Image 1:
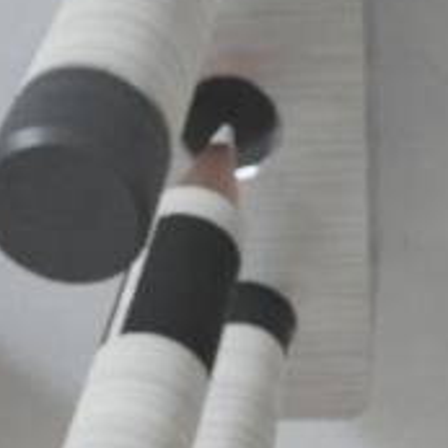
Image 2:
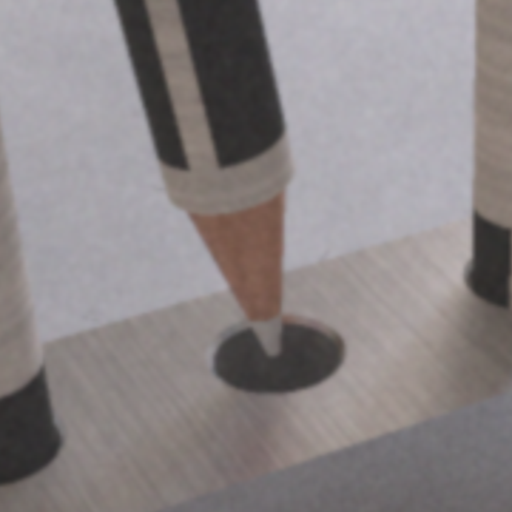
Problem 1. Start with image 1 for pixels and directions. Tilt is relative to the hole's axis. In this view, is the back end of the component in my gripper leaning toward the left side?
Yes
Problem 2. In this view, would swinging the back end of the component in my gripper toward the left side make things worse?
Yes
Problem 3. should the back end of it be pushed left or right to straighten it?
right
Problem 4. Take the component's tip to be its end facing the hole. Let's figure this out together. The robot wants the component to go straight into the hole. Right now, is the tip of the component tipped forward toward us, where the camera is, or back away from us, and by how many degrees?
Forward toward us, 8 degrees.
